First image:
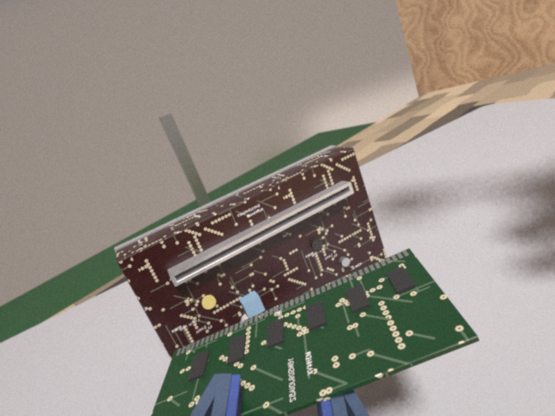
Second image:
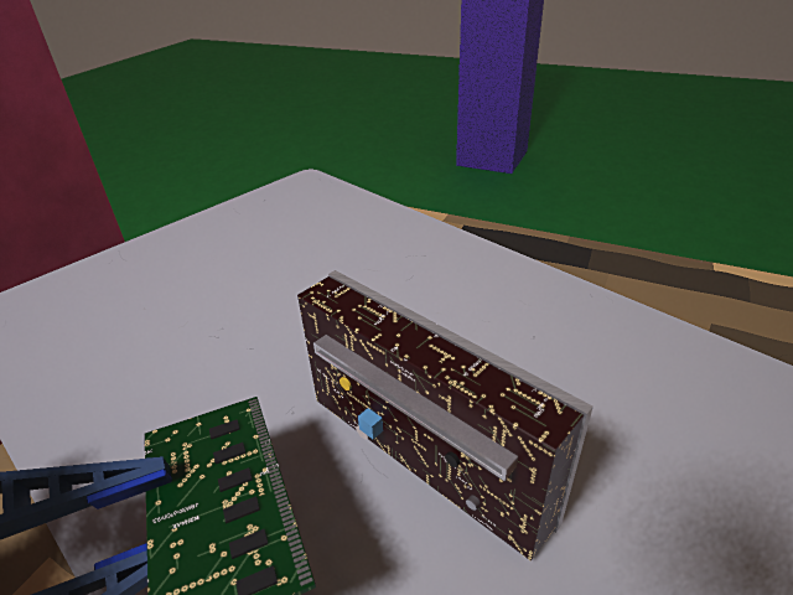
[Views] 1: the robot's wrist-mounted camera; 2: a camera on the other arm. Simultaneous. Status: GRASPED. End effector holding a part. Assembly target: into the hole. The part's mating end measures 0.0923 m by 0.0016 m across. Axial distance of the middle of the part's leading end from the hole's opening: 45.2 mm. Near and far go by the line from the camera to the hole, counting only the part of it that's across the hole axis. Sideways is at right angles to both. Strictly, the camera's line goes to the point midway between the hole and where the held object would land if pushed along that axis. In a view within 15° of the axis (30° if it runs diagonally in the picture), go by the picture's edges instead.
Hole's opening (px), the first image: [269, 230]
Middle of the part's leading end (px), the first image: [287, 303]
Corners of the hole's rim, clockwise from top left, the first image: [176, 274], [347, 187], [348, 192], [179, 280]
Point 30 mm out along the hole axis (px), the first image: [296, 246]
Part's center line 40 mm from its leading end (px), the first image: [291, 391]
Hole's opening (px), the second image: [397, 403]
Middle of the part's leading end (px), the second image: [281, 473]
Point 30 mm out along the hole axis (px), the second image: [339, 453]
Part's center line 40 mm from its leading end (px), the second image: [165, 517]
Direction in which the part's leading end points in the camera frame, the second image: [0.92, -0.27, 0.29]
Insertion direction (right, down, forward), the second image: [0.67, -0.46, 0.57]
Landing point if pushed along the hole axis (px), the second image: [369, 401]
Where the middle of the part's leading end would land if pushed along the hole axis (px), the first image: [247, 265]
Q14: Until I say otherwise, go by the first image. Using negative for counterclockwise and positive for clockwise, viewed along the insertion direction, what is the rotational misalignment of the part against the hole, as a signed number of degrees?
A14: -7°
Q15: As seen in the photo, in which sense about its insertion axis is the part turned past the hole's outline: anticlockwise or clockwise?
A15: anticlockwise
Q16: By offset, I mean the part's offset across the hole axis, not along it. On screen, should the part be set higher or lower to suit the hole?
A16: higher
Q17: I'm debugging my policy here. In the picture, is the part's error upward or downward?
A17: Downward
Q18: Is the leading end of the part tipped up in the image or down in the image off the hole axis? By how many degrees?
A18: Up, 9 degrees
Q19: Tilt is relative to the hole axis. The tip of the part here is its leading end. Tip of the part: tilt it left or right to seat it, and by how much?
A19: Left by 22°
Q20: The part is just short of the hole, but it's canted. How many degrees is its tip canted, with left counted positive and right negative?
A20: -22°
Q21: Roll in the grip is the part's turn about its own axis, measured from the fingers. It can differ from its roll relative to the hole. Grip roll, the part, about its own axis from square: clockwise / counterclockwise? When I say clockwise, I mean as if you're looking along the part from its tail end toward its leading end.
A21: Counterclockwise
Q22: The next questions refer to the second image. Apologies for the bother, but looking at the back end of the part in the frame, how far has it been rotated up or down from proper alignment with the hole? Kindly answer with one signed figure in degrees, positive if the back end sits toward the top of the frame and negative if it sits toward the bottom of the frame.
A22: +19°
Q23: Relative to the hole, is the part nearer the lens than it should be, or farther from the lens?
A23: Farther
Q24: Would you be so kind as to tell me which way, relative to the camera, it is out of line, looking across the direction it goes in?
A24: Away from the camera
